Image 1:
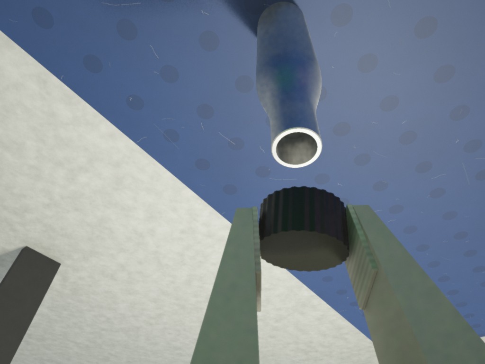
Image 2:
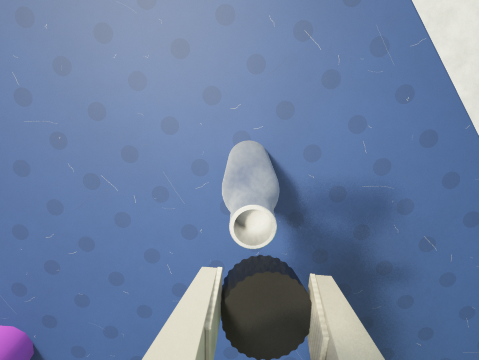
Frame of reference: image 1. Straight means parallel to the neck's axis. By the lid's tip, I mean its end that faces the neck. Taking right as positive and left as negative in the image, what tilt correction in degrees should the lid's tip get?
-6°
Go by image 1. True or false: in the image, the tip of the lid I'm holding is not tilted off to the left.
True
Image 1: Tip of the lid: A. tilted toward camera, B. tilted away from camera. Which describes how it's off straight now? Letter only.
A
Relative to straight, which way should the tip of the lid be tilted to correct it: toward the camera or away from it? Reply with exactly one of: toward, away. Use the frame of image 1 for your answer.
away
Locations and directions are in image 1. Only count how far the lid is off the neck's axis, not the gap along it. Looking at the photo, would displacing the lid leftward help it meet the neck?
No
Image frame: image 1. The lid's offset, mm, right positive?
-0.7 mm
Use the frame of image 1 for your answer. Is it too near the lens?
Yes
